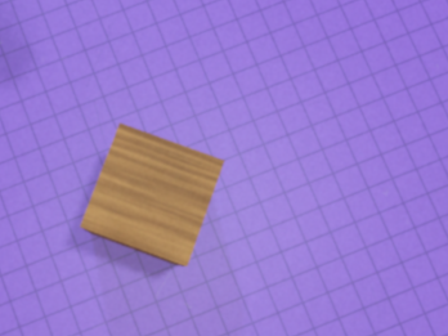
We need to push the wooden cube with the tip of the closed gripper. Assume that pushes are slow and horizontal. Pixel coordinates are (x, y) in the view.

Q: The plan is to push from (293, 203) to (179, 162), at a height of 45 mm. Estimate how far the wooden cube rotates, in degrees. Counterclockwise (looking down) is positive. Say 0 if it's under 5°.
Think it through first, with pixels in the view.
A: In the view, it goes mostly left.
The center of mass is at (151, 200). Projected to the push's height, it's at (152, 194).
The push's line passes above the center of mass.
Pushing left, above the center of mass, turns it counterclockwise.
Answer: 33
